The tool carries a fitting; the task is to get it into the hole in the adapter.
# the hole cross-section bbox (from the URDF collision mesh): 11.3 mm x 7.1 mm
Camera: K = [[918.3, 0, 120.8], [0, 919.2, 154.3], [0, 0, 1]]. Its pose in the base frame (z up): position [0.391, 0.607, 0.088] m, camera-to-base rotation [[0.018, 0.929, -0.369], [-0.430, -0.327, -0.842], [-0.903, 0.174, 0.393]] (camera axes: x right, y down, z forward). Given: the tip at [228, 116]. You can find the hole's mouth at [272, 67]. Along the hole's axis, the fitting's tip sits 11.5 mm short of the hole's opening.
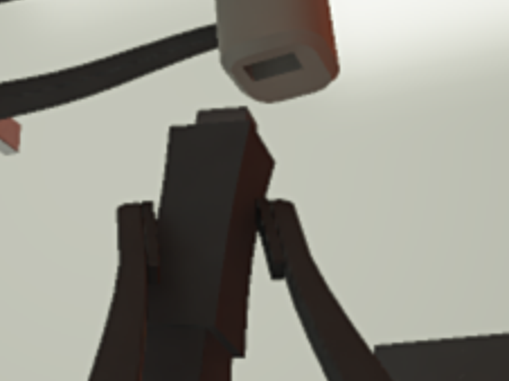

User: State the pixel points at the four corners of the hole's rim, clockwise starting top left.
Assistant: [241, 66], [293, 52], [303, 68], [253, 82]
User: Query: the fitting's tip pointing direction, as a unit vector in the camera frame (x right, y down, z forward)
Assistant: [0.21, -0.85, 0.48]
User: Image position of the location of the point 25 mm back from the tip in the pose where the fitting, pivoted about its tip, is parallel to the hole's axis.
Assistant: [238, 229]
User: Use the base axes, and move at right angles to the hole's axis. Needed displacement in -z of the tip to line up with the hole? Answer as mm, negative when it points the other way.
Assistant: 9.3
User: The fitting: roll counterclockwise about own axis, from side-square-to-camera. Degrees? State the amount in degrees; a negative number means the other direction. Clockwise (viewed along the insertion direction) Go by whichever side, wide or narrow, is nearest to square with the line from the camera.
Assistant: 26
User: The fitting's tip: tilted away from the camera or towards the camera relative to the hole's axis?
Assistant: Away
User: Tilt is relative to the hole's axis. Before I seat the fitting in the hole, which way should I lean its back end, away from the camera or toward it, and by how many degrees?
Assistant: Away from the camera, by 5 degrees.
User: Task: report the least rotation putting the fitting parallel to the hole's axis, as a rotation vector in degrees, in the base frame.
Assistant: [-1, 11, -8]
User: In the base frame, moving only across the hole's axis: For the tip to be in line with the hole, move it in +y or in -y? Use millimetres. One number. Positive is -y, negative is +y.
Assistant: 4.4
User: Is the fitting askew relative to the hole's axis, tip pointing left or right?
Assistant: Right
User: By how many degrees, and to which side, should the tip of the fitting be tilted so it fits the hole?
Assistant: 13° to the left
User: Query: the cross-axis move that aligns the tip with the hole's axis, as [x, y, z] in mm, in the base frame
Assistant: [-0.1, -4.4, -9.3]
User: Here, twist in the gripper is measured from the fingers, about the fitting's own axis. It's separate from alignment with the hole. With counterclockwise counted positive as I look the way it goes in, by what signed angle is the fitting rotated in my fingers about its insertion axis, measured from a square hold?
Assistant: 27°
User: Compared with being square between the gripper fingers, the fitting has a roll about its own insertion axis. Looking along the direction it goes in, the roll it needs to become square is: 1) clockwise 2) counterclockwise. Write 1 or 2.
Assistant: 1
